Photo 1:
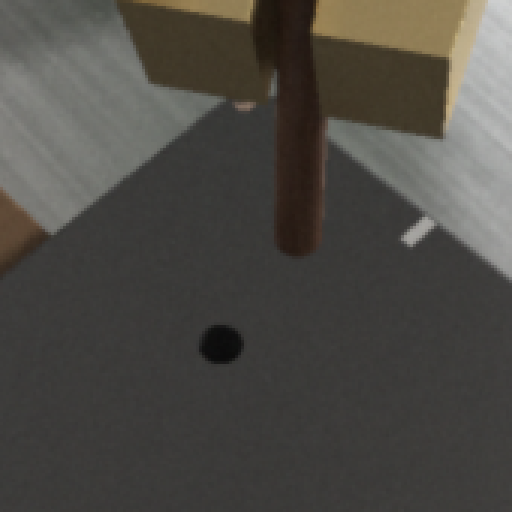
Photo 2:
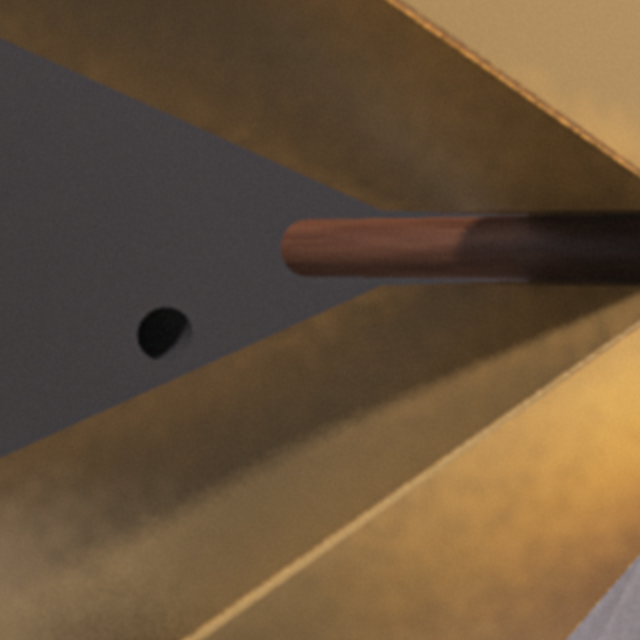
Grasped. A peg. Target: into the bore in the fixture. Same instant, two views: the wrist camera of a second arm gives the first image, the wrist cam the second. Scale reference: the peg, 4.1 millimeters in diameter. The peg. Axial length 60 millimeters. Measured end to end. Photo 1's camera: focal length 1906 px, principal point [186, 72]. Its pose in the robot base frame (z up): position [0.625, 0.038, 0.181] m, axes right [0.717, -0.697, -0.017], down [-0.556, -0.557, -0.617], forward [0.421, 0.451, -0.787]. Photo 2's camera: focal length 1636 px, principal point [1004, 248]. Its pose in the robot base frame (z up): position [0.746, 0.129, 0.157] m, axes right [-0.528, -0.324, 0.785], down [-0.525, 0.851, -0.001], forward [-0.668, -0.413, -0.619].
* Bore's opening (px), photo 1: [220, 344]
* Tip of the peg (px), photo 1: [297, 236]
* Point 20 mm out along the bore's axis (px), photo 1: [219, 228]
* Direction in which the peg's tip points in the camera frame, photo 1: [0.03, 0.57, 0.82]
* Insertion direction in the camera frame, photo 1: [0.02, 0.62, 0.79]
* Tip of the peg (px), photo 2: [307, 247]
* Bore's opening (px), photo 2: [165, 334]
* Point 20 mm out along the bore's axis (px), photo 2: [293, 342]
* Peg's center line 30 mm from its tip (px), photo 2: [589, 247]
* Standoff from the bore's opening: 21.6 mm
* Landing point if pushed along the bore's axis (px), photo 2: [167, 248]
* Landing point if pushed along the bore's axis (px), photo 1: [291, 361]
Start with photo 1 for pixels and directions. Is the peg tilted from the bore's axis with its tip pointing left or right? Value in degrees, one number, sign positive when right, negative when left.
+1
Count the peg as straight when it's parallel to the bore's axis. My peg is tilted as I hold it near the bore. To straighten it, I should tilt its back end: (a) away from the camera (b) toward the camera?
a
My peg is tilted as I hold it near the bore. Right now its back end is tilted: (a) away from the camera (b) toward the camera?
b
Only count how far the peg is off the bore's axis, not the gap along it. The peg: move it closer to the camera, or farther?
Farther
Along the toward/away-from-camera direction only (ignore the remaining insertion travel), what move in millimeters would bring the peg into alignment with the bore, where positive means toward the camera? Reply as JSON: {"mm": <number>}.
{"mm": -1.6}
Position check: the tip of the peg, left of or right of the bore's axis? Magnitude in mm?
Right, 6.7 mm
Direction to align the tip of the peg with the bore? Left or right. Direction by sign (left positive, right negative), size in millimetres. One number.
+6.7
